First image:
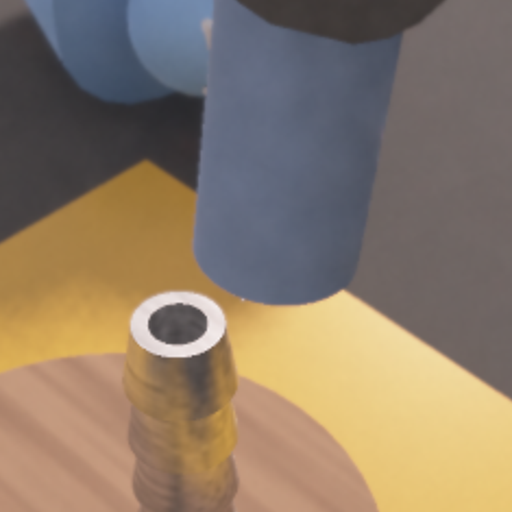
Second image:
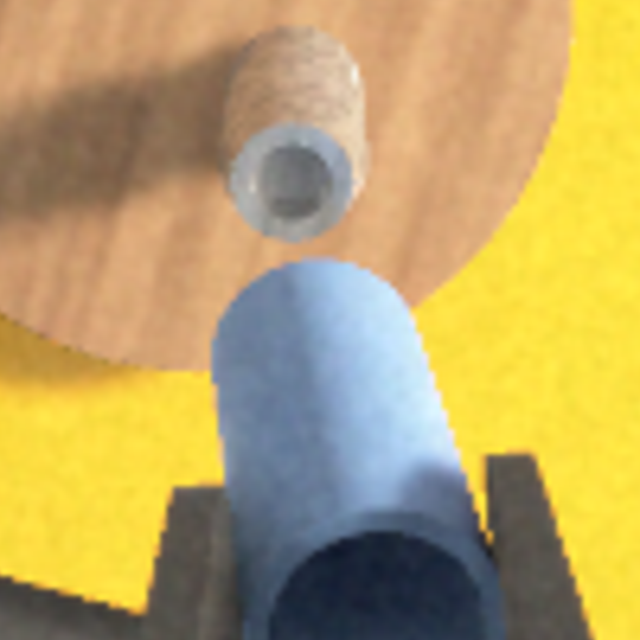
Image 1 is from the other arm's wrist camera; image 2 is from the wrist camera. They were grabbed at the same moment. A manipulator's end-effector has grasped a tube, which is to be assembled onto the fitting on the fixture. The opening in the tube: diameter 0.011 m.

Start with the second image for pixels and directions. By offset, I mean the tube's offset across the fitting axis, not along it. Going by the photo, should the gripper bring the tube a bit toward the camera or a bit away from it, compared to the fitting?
A bit toward the camera, 8.7 mm.
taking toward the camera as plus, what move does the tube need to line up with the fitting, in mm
+8.7 mm
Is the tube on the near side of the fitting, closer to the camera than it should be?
No
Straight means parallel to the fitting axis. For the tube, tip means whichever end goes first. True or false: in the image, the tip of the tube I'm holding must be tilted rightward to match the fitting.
True
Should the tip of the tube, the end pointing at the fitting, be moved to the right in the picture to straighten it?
Yes
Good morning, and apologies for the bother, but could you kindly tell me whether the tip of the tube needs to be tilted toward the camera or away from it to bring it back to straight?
Away
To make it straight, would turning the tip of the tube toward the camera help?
No
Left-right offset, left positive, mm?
-1.5 mm
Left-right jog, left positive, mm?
1.5 mm
